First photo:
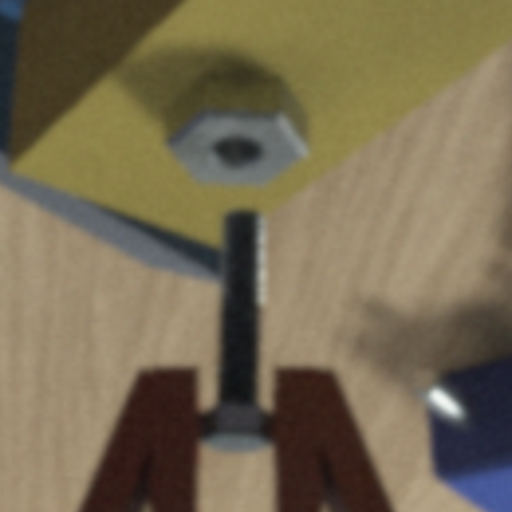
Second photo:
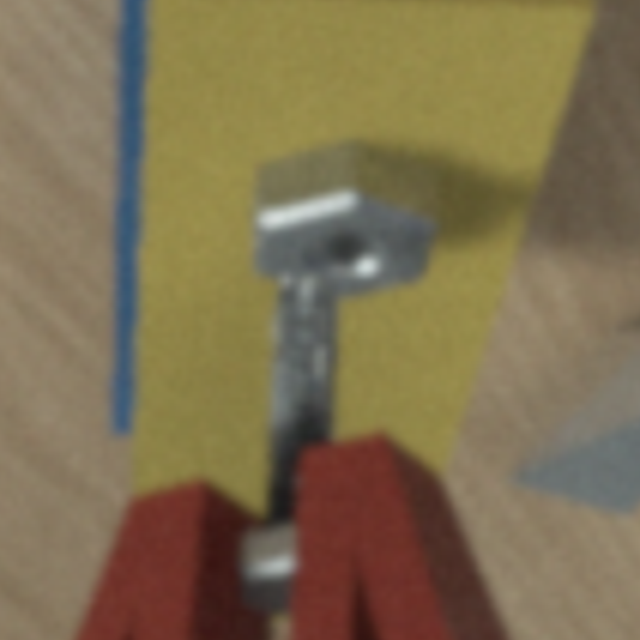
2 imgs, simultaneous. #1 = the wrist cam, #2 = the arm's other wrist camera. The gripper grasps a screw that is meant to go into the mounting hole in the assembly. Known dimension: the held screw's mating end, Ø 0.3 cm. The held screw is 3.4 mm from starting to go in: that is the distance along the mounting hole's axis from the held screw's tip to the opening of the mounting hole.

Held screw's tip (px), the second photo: (307, 294)
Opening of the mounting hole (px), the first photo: (236, 153)
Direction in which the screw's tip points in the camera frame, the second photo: [0.04, -0.83, 0.55]
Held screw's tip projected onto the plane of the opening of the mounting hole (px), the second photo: (307, 232)
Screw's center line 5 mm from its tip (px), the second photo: (304, 381)
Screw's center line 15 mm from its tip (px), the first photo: (236, 425)
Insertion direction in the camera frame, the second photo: [0.00, -0.90, 0.44]
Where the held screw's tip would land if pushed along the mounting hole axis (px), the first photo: (243, 175)
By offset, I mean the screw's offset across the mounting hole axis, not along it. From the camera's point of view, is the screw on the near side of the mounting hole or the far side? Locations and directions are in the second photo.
The near side.
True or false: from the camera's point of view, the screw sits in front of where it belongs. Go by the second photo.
True
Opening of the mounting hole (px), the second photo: (344, 254)
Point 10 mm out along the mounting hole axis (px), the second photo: (346, 439)
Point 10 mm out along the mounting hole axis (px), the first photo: (236, 281)
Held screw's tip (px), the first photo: (243, 216)
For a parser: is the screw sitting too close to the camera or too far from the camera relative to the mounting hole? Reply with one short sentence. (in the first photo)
It is too far from the camera.
